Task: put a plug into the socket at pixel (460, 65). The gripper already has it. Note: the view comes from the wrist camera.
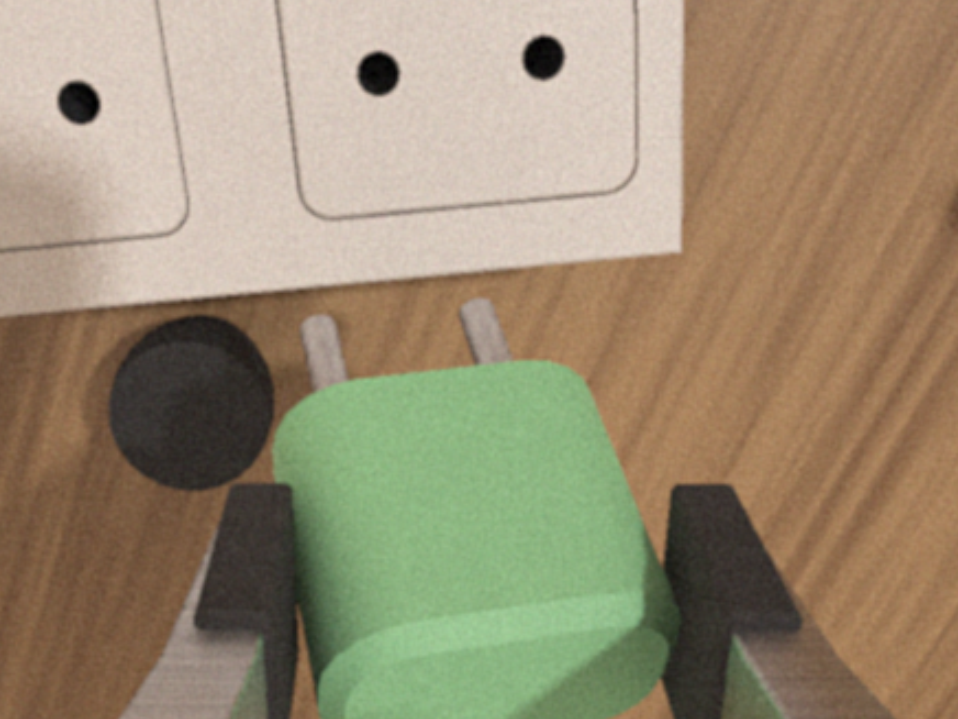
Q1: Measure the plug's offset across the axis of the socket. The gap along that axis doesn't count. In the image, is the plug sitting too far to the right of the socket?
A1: No
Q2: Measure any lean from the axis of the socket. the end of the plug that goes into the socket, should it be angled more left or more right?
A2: right
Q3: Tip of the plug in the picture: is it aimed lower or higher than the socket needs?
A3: higher
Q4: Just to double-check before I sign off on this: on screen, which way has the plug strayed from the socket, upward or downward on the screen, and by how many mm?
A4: Downward, 27.3 mm
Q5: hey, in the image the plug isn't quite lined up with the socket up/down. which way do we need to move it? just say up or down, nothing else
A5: up
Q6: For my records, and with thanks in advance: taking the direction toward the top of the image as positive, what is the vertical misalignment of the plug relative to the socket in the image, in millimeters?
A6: -27.3 mm
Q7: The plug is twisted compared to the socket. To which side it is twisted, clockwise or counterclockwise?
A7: Clockwise
